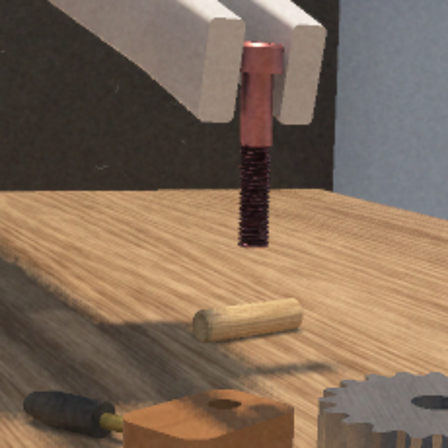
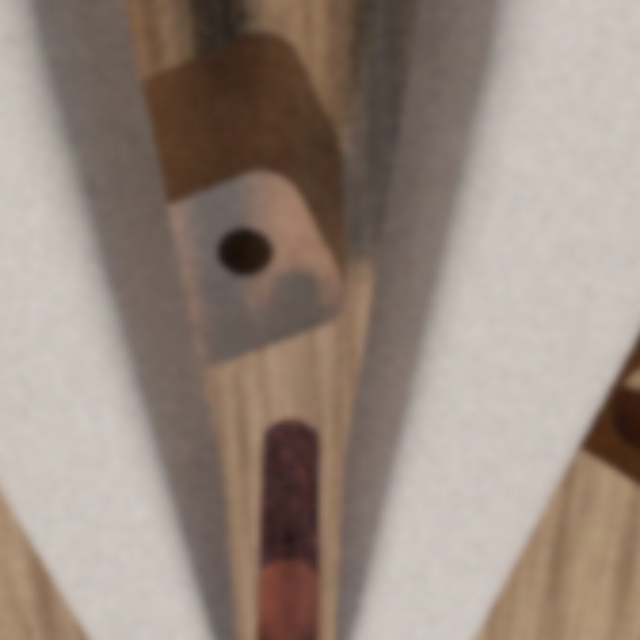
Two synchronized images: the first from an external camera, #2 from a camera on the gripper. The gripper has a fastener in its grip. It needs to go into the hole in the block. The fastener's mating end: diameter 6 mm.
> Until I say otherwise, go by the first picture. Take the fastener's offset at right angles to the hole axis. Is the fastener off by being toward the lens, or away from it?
Away from the lens, 2 mm.
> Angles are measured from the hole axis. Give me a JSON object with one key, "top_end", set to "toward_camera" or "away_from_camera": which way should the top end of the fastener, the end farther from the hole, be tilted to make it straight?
{"top_end": "away_from_camera"}
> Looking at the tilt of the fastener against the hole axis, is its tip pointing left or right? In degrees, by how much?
0°
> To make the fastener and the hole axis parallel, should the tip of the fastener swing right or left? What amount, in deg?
0°
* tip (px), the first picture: (253, 245)
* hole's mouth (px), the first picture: (224, 404)
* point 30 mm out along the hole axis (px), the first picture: (227, 249)
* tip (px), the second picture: (291, 438)
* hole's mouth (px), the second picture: (245, 252)
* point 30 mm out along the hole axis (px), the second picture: (241, 434)
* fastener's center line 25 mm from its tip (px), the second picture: (287, 629)
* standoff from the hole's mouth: 31 mm
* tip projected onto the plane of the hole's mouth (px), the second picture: (290, 253)
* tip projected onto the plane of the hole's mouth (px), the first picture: (249, 401)
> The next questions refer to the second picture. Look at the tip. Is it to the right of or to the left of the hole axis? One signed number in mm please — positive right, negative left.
5
